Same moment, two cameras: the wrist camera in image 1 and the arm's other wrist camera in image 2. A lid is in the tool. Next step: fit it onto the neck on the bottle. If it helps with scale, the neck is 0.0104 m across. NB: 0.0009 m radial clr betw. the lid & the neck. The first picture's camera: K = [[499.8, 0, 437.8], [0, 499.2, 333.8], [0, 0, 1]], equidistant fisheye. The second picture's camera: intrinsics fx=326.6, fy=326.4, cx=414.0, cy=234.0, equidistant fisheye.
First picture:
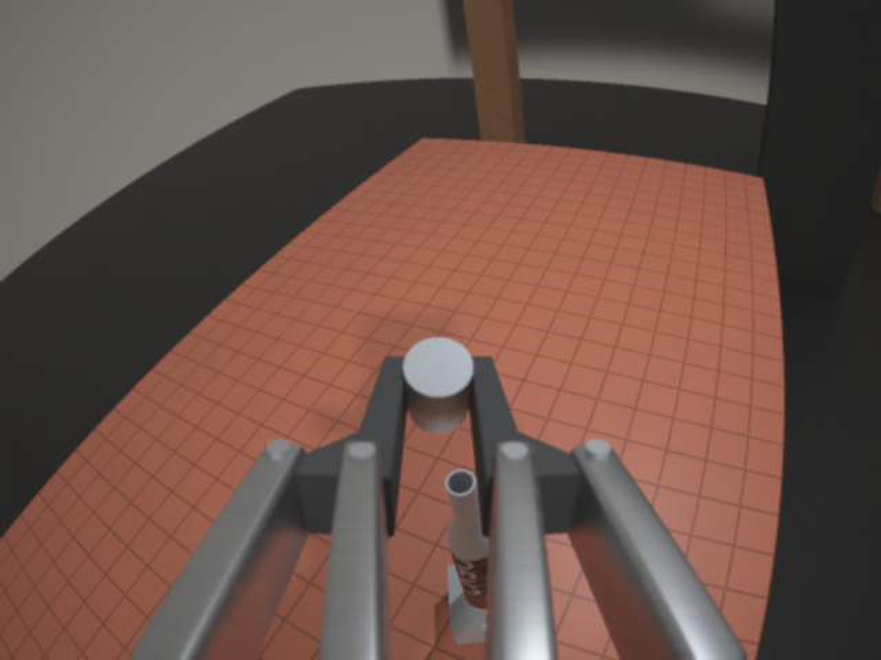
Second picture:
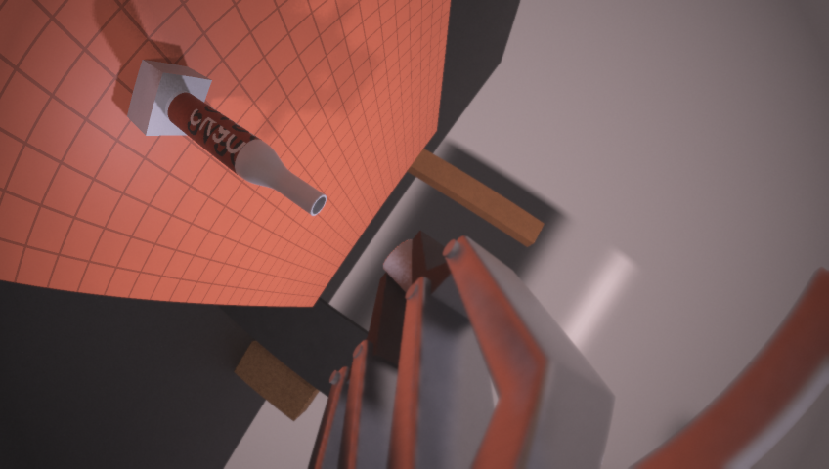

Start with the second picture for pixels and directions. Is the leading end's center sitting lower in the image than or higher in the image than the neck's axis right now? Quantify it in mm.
1.5 mm higher
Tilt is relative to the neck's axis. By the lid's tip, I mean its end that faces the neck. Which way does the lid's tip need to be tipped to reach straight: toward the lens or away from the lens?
Toward the lens, by 10°.
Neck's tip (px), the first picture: (460, 482)
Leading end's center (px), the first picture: (438, 407)
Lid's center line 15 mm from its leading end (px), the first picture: (438, 379)
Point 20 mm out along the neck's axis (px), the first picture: (453, 447)
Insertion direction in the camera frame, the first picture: [0.14, 0.74, 0.66]
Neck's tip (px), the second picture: (319, 205)
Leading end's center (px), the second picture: (398, 254)
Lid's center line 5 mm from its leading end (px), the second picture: (406, 263)
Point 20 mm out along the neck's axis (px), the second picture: (356, 231)
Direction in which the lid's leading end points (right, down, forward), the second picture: [-0.68, -0.67, 0.30]
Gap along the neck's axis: 39.3 mm
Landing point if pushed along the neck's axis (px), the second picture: (320, 202)
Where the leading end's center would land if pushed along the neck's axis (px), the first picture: (455, 482)
